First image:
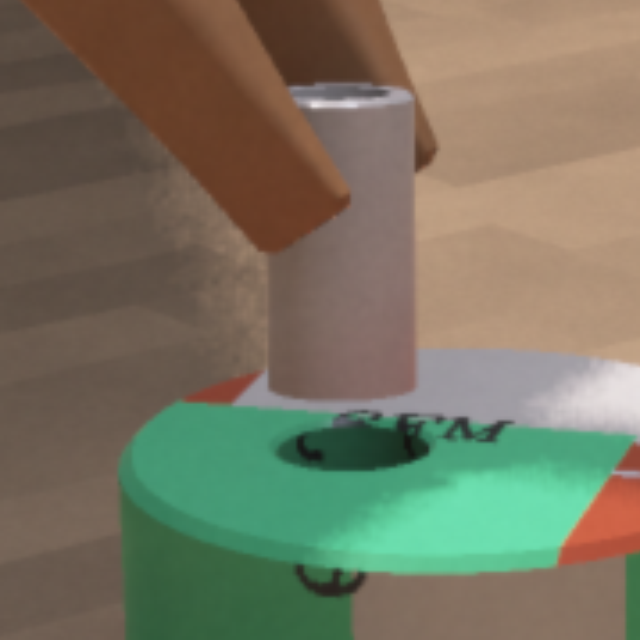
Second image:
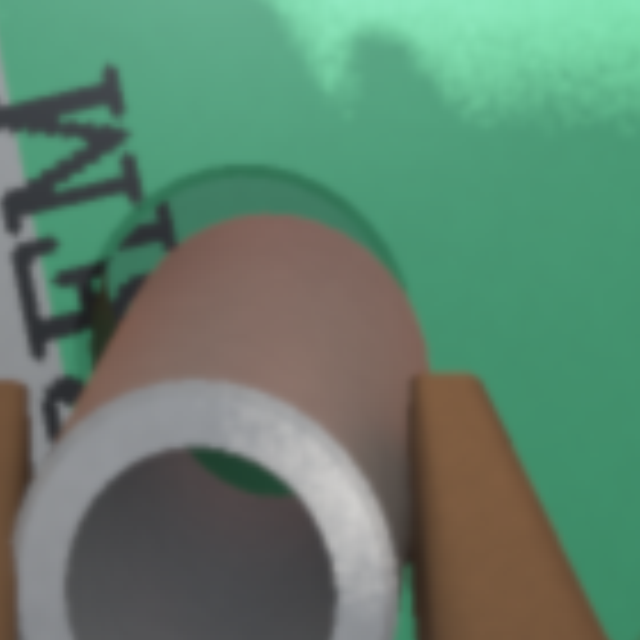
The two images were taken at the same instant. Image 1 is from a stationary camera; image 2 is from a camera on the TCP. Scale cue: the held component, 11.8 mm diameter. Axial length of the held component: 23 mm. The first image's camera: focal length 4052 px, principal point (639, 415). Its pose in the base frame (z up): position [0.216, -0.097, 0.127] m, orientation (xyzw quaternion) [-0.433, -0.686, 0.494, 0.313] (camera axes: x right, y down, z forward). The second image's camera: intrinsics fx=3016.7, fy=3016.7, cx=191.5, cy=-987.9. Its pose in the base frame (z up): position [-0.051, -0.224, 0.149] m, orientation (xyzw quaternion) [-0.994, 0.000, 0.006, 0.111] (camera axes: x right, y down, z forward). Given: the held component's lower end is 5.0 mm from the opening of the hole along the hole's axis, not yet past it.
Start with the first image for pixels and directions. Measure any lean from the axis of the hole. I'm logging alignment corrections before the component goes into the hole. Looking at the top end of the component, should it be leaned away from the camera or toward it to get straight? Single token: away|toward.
toward
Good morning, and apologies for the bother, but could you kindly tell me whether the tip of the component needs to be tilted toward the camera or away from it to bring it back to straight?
Away
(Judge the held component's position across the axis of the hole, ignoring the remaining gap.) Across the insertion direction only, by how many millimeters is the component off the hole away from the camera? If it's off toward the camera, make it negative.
-0.8 mm
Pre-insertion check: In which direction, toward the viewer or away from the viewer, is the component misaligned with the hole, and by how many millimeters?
Toward the viewer, 0.8 mm
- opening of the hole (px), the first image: (352, 443)
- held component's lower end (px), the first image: (342, 386)
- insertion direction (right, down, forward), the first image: [0.00, 0.95, 0.32]
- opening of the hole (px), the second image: (245, 345)
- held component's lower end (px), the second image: (273, 379)
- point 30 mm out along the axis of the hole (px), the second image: (250, 560)
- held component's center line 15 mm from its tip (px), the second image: (229, 505)
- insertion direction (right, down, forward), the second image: [0.01, 0.22, 0.98]
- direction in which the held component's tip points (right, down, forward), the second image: [0.12, 0.17, 0.98]
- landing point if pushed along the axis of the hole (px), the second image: (271, 351)
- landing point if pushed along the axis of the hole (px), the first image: (344, 447)
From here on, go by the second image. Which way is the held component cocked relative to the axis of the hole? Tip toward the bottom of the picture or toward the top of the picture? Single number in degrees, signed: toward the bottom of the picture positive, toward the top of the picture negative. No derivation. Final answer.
-2.9
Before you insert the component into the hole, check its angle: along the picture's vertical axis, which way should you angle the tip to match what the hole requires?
Down
